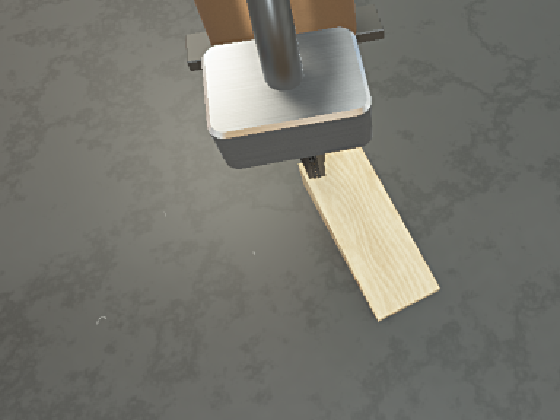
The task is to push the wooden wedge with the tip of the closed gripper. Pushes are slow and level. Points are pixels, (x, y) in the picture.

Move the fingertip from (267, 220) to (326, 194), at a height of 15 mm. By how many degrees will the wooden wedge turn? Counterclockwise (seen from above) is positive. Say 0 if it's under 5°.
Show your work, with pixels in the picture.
In the picture, it goes mostly right.
The center of mass is at (356, 210). Projected to the push's height, it's at (356, 205).
The push's line passes above the center of mass.
Pushing right, above the center of mass, turns it clockwise.
Answer: -12
